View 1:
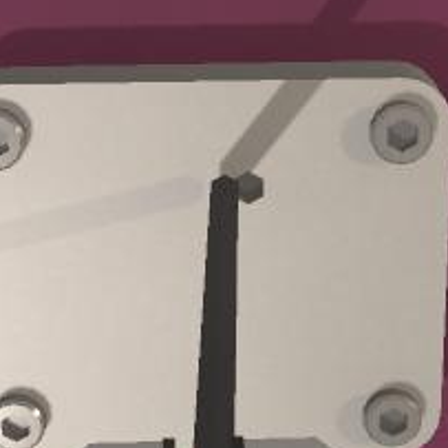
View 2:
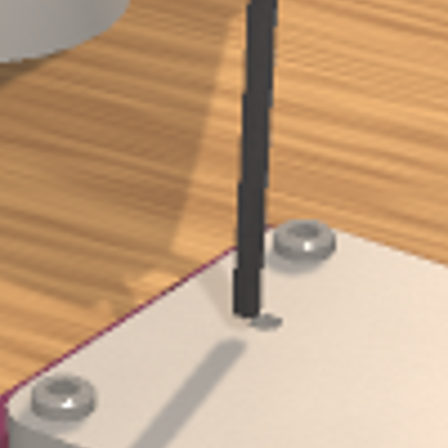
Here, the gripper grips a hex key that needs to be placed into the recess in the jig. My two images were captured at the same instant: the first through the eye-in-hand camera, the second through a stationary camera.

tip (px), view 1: (224, 188)
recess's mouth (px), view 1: (248, 187)
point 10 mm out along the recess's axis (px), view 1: (250, 221)
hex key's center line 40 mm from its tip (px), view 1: (216, 392)
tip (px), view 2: (246, 312)
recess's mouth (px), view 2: (265, 322)
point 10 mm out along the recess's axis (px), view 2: (267, 231)
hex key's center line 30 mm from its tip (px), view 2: (260, 38)
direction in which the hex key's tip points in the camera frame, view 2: [-0.06, 0.75, 0.66]
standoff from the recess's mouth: 1.9 mm
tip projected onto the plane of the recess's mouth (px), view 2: (246, 329)
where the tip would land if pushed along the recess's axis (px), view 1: (224, 182)
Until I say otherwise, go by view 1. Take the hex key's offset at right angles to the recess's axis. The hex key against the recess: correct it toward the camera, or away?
away
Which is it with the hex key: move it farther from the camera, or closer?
Move it farther from the camera, 0.7 mm.
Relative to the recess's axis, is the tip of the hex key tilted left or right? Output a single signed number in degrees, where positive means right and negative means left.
1.2
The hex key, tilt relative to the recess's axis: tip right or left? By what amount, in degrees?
right, 1.2°
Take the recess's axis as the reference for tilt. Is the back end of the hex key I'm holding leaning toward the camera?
No.
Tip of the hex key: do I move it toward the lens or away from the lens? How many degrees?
Away from the lens, 3.2°
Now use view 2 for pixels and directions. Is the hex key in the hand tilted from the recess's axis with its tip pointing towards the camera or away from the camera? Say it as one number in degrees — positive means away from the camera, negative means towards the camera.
2.7
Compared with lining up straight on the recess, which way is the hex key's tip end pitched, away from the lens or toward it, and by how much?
Away from the lens, 2.7°
